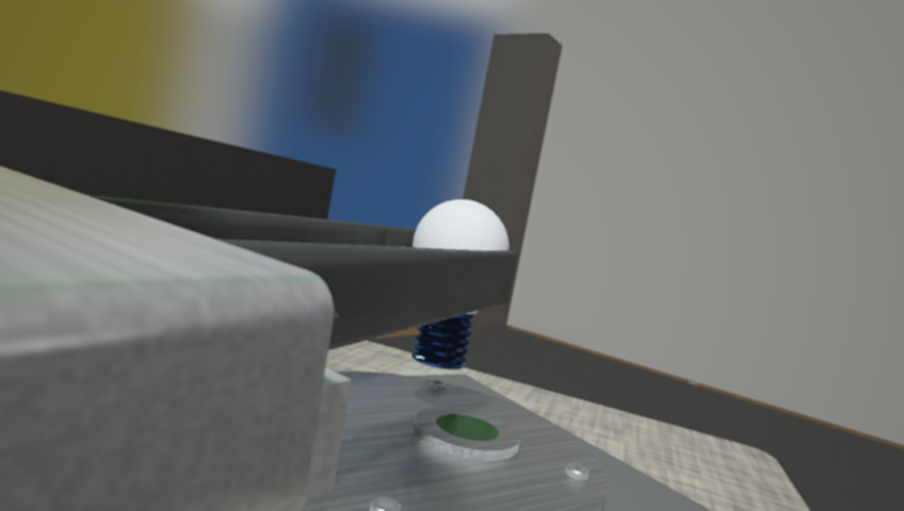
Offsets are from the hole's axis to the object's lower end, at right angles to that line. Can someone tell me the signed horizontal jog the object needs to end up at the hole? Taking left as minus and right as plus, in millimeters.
+12.1 mm
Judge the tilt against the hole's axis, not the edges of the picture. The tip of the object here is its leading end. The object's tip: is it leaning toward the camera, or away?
toward
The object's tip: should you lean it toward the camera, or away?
away
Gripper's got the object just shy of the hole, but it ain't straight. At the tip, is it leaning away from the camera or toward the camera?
Toward
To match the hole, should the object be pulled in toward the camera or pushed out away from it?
Pulled in
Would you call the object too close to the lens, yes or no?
No
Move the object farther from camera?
No
